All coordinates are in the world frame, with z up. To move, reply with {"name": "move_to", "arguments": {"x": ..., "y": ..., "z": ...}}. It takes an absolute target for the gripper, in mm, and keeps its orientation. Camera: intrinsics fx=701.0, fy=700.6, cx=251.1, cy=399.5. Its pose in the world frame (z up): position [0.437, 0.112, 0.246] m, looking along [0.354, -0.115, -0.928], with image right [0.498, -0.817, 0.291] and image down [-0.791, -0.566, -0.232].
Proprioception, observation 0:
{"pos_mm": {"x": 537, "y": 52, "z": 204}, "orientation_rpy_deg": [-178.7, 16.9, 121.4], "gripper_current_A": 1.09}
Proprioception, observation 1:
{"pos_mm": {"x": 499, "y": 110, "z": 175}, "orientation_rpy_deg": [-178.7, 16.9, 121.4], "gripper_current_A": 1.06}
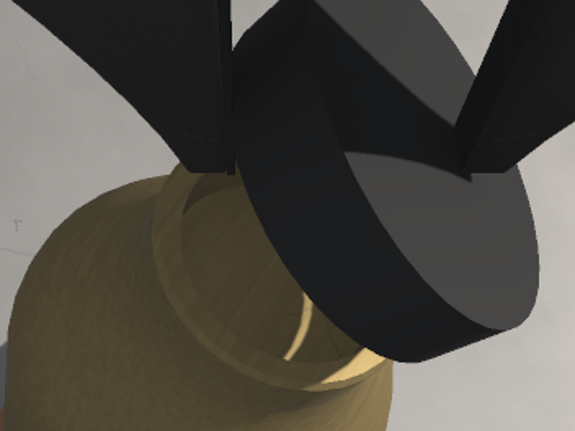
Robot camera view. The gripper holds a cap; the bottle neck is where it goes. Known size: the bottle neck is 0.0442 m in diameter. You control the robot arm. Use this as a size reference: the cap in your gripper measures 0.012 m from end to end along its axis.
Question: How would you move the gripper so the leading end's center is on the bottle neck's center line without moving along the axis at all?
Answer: {"name": "move_to", "arguments": {"x": 498, "y": 112, "z": 175}}
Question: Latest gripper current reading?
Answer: 1.06 A
